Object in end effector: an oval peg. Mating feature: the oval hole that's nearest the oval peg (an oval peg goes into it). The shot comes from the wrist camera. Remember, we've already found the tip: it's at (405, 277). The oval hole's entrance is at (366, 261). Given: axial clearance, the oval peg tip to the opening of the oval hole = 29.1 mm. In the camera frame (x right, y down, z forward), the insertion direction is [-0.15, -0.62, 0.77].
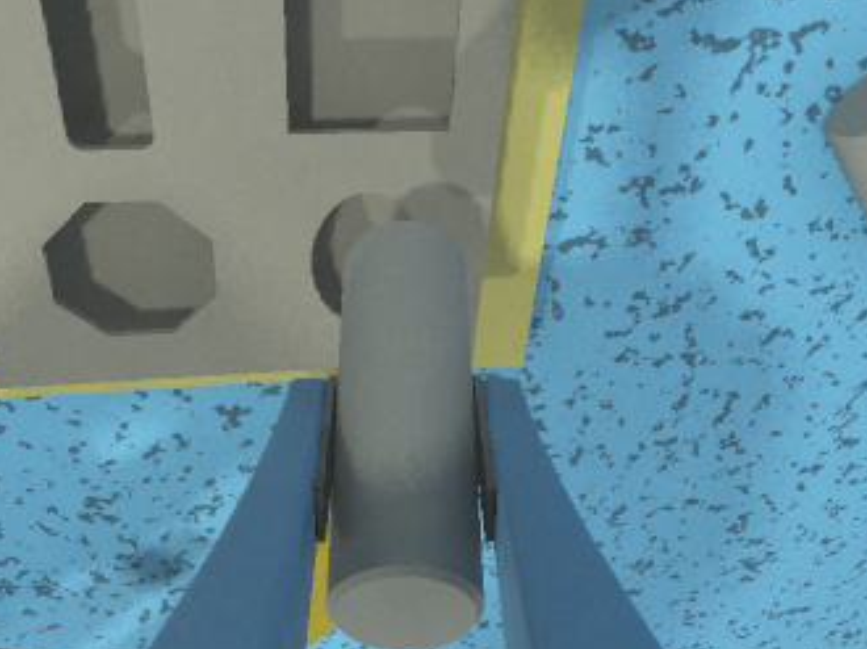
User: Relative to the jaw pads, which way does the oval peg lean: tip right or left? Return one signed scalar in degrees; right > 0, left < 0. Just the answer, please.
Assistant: 0

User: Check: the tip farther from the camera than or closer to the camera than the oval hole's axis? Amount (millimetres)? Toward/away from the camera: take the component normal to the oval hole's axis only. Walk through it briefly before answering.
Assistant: Tip at (405, 277), oval hole at (366, 261)
Gap along the axis ≈ 29.1 mm
Pushed straight in, it lands at (385, 201)
Its miss has a component of 54.7 px closer to the camera
Scale that way ≈ 3.74 px/mm
Offset = 54.7 / 3.74 = 14.6 mm
Answer: 14.6 mm closer

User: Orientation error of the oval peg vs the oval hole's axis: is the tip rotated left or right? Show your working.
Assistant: Tip at (405, 277)
50 mm back along its center line: (405, 514)
If it were straight, that would be at (454, 467)
The difference has a component of 58.6 px left
At about 6.35 px/mm, that's 58.6 / 6.35 = 9.2 mm
Its back end leans asin(9.2 / 50) = 11° that way, so its tip points right
Answer: right

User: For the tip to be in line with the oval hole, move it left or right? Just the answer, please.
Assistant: left

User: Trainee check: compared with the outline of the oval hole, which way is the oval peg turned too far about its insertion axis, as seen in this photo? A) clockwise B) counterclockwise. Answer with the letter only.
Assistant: B

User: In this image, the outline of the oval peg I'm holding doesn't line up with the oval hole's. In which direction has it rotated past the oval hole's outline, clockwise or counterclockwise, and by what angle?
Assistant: Counterclockwise, 4°.

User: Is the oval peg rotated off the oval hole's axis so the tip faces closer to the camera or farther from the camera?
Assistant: closer

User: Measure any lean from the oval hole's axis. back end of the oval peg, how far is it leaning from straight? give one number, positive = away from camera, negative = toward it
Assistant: +13°

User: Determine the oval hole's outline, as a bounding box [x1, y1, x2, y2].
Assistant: [311, 193, 420, 323]

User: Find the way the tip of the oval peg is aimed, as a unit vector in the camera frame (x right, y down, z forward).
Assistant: [0.00, -0.80, 0.60]

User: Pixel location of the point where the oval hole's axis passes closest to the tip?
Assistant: (383, 341)
